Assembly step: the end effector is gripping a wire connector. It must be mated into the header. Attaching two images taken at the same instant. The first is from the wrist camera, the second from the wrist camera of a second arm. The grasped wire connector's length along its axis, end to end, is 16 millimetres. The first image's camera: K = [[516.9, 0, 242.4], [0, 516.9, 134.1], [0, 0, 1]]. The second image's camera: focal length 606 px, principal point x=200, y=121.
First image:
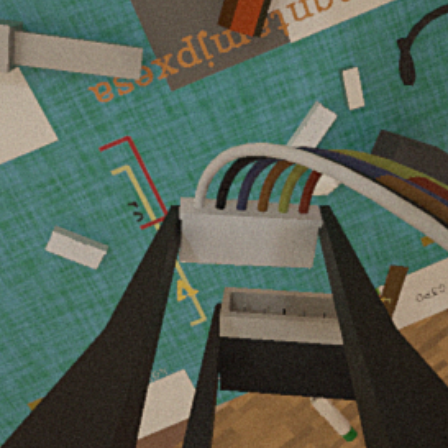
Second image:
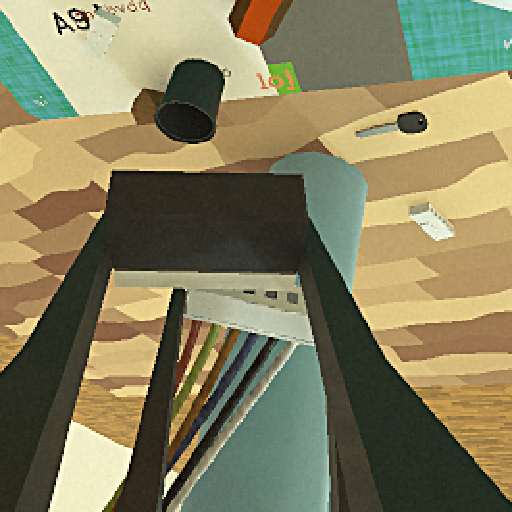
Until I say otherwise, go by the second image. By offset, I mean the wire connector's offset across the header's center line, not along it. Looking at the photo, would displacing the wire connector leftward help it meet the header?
Yes
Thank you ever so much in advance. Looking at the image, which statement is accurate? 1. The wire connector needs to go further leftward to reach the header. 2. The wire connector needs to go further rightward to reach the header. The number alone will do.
1
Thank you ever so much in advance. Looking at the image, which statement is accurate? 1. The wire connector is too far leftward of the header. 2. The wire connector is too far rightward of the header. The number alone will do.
2
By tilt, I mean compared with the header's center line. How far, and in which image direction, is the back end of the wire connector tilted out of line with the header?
5.5° to the left
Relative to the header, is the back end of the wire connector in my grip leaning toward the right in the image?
No
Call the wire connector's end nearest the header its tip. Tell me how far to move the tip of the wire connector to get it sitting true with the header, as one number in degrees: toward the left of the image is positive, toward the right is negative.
5.5°
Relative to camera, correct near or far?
Near
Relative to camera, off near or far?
Far
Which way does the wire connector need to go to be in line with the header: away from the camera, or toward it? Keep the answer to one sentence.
It needs to go toward the camera.
